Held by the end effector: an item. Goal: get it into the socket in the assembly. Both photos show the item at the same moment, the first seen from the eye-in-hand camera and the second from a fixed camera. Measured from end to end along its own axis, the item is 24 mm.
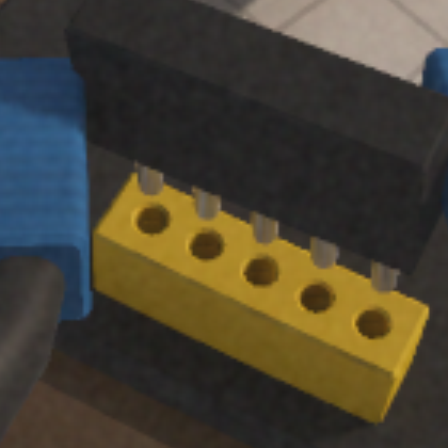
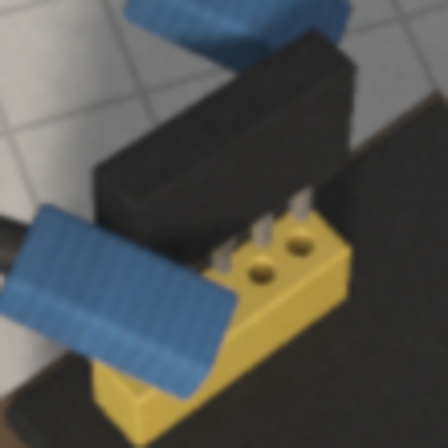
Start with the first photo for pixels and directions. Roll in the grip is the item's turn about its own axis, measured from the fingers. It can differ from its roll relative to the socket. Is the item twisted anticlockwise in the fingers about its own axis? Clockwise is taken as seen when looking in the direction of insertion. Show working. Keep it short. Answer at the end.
Across its bottom, its midline runs from (141, 180) to (395, 286)
Square in the fingers, that would run from (124, 244) to (405, 220)
So it's rolled about 31° clockwise
Final answer: No
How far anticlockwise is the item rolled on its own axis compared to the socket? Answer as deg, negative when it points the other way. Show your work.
Across its bottom, its midline runs from (141, 180) to (395, 286)
Matched to the socket, that would run from (141, 180) to (394, 287)
So it's rolled about 0°
Final answer: 0
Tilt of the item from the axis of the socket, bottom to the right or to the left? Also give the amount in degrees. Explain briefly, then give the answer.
Bottom at (265, 233)
20 mm back along its center line: (259, 92)
If it were straight, that would be at (287, 86)
The difference has a component of 26.4 px to the left
At about 14.71 px/mm, that's 26.4 / 14.71 = 1.8 mm
Its back end leans asin(1.8 / 20) = 5° that way, so its bottom points to the right
Final answer: Right, 5°
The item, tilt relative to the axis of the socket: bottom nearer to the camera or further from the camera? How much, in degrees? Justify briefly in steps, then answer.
Bottom at (265, 233)
20 mm back along its center line: (259, 92)
If it were straight, that would be at (287, 86)
The difference has a component of 9.3 px nearer to the camera
At about 11.94 px/mm, that's 9.3 / 11.94 = 0.8 mm
Its back end leans asin(0.8 / 20) = 2° that way, so its bottom points further from the camera
Final answer: Further, 2°
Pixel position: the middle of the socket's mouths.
(260, 270)
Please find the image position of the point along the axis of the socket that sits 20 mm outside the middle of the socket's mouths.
(280, 137)
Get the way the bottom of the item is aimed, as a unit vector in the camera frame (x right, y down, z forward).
[0.03, 0.65, 0.76]
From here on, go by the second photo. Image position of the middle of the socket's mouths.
(222, 299)
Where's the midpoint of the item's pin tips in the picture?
(222, 265)
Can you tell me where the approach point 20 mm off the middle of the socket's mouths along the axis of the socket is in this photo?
(224, 193)
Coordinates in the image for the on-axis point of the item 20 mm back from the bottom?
(226, 138)
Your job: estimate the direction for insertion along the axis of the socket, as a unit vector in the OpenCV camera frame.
[-0.04, 0.50, 0.87]
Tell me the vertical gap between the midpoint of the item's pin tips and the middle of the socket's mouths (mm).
6.4 mm
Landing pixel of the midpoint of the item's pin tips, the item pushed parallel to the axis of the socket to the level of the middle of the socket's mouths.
(221, 298)
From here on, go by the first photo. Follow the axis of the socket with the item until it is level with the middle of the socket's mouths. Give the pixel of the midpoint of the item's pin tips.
(259, 272)
